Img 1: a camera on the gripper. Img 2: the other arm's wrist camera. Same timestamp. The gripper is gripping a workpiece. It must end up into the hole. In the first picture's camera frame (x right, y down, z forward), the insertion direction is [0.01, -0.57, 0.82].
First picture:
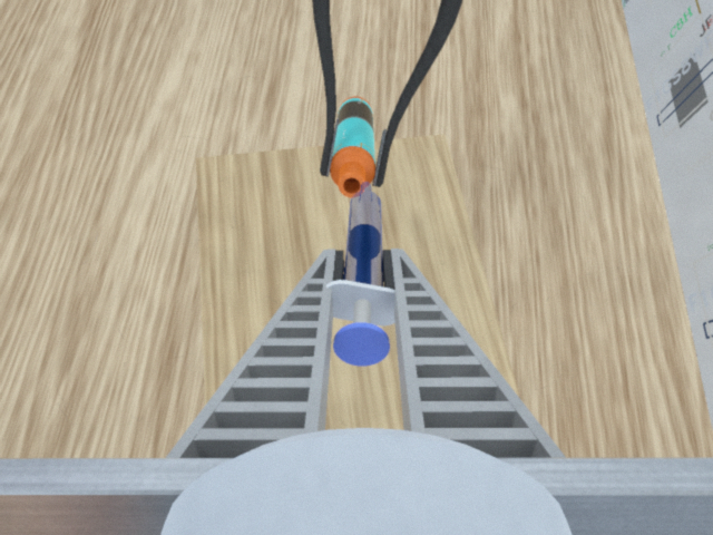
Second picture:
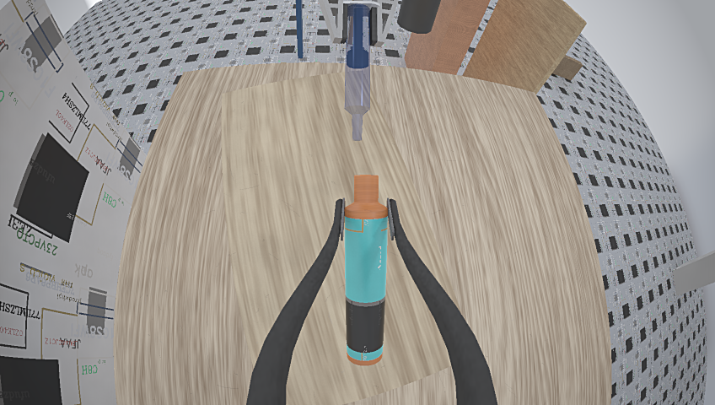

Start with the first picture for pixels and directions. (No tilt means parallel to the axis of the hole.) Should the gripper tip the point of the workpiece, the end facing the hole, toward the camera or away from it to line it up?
Away from it

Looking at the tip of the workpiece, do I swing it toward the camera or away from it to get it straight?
Away

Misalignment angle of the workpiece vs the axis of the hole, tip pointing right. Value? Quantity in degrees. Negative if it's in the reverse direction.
1

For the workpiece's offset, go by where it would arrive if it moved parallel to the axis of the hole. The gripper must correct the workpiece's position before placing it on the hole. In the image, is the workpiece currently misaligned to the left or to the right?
To the right

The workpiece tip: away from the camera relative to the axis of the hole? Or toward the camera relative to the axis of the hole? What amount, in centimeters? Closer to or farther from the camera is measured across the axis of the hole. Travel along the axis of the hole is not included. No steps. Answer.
Toward, 0.74 cm
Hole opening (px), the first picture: [351, 185]
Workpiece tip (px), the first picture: [366, 185]
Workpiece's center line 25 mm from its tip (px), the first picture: [365, 219]
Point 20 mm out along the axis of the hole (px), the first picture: [350, 207]
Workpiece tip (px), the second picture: [357, 140]
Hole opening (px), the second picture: [366, 175]
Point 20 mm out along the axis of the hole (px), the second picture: [366, 132]
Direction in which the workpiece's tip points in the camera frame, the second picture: [-0.01, 1.00, 0.09]
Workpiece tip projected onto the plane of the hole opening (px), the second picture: [357, 175]
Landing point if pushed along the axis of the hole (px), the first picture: [366, 169]

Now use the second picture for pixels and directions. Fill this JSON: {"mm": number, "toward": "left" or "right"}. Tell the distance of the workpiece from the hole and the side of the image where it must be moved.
{"mm": 4.1, "toward": "right"}
